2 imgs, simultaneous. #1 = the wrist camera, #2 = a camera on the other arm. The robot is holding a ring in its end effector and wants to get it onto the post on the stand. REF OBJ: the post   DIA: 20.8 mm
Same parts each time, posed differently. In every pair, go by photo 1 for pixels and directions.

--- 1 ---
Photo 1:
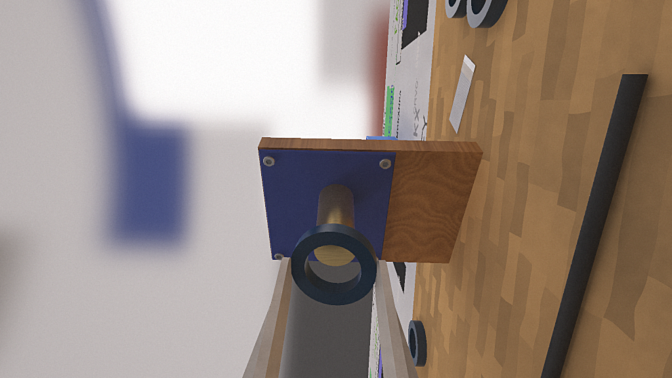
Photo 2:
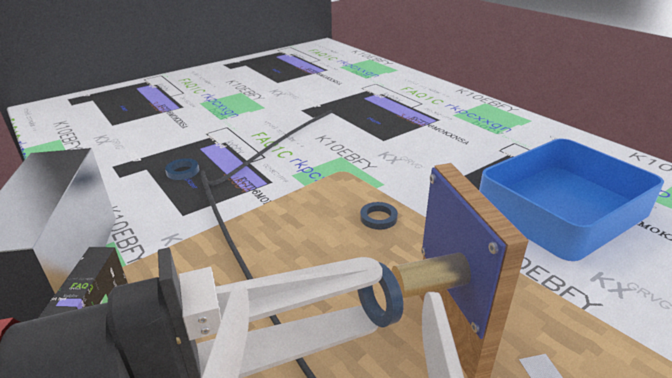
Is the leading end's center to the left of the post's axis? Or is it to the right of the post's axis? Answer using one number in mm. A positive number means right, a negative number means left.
0.0

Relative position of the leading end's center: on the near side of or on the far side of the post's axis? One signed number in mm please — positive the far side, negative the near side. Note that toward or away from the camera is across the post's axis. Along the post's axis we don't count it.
-5.6

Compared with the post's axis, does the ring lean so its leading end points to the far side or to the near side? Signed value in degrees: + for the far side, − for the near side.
14
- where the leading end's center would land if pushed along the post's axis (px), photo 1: [335, 243]

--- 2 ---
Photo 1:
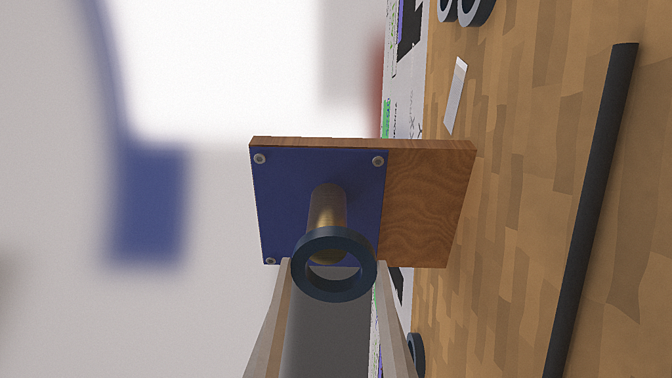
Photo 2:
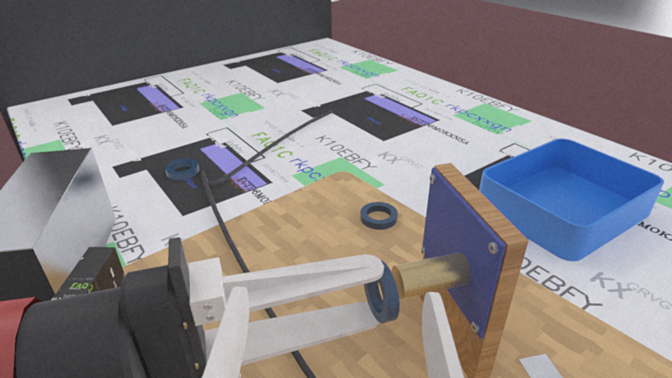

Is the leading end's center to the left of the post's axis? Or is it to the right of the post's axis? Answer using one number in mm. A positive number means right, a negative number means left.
4.1

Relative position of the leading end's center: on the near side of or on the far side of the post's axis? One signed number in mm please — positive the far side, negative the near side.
-0.3

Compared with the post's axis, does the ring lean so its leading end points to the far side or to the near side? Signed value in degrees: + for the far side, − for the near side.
3
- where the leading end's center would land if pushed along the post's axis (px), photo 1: [334, 248]

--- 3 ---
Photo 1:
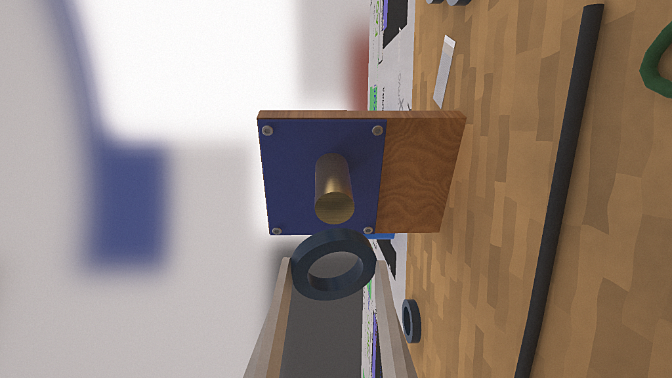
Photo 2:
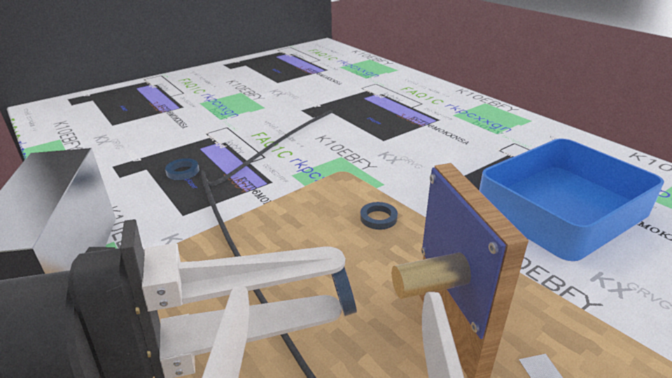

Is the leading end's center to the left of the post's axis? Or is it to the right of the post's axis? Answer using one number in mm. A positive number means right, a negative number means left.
-2.8

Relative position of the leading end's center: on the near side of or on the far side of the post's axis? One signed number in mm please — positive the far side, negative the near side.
6.4

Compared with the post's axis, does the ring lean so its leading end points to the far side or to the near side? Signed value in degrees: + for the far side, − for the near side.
-3
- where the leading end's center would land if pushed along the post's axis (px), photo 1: [329, 218]

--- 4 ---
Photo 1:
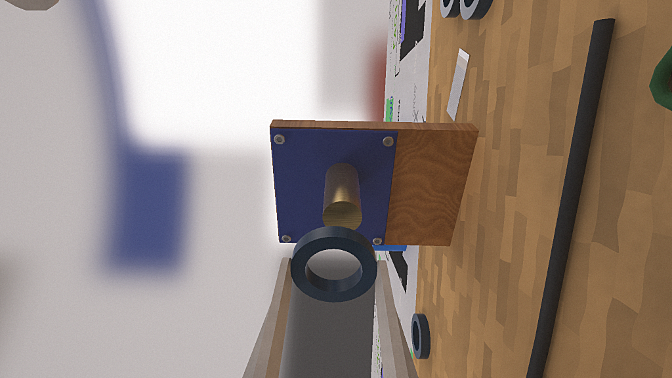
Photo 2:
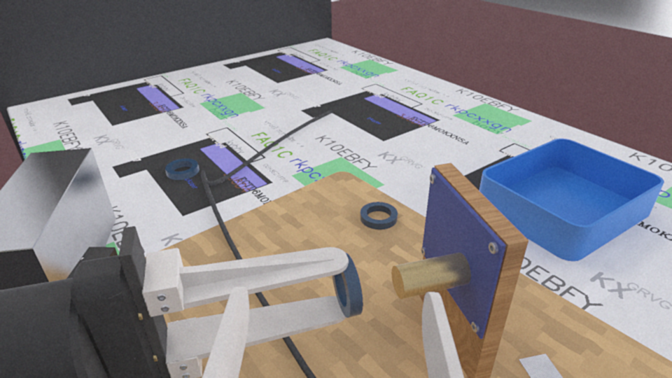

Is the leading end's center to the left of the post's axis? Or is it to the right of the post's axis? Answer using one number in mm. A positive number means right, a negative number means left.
-3.9

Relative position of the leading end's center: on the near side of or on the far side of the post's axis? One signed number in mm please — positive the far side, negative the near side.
3.2

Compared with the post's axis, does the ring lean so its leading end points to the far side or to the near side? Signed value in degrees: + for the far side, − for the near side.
1
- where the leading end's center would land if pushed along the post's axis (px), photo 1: [334, 222]

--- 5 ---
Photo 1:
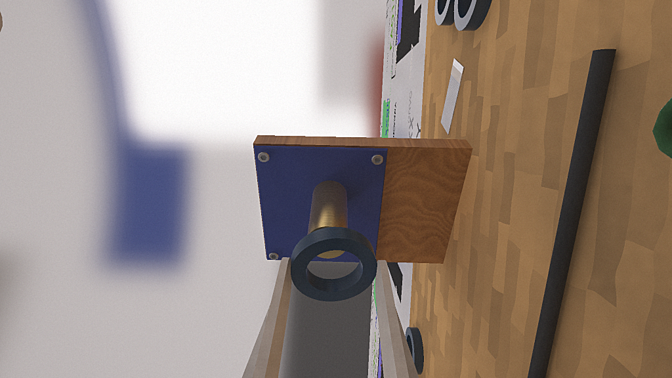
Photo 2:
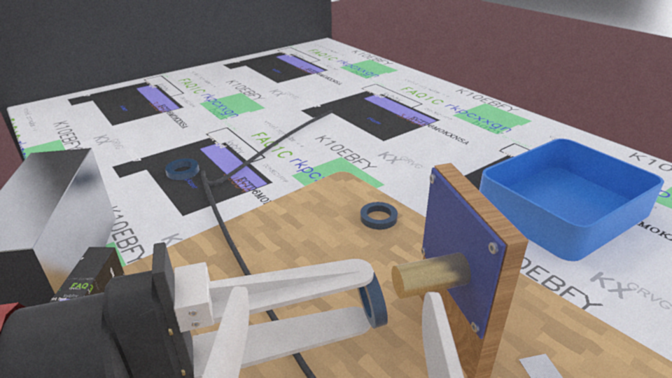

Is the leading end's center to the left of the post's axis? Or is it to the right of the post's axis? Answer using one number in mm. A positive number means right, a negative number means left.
2.9

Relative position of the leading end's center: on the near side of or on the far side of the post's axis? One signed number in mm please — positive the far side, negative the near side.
-3.1
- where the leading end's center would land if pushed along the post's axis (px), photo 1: [333, 238]
